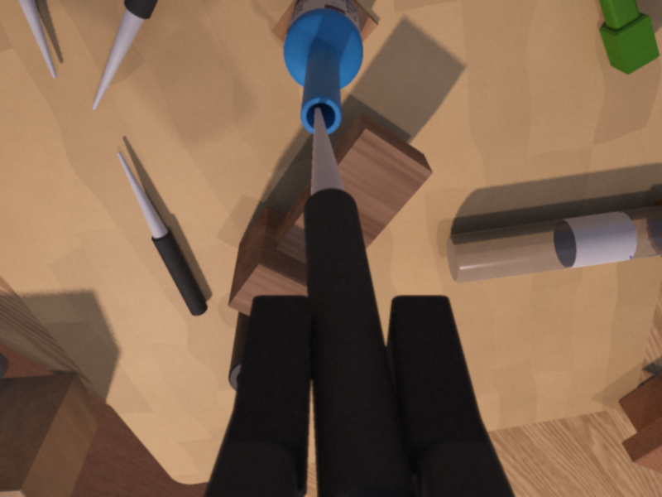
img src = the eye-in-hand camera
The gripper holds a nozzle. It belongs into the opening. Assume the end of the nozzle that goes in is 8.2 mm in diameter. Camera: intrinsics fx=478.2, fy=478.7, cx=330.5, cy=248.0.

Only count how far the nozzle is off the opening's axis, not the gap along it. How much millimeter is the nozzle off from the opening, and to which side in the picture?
1 mm to the left
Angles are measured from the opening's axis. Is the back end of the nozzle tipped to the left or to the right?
right
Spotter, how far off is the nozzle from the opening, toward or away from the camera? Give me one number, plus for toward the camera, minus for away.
+2 mm
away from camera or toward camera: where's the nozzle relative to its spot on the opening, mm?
toward camera, 2 mm
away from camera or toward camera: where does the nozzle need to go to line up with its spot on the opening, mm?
away from camera, 2 mm
